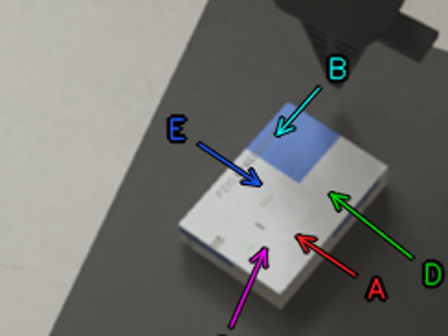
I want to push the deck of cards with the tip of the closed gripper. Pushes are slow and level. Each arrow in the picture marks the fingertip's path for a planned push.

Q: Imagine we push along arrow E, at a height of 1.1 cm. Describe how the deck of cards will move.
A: It slides along with almost no turn.
